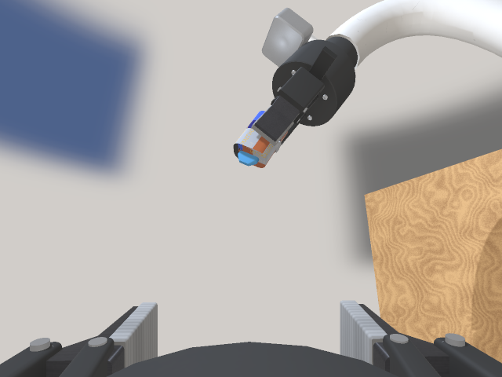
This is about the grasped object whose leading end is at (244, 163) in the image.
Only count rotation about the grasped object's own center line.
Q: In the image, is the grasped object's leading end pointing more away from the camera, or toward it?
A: toward
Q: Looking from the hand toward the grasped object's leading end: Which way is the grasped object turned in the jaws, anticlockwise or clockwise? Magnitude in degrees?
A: 20° clockwise
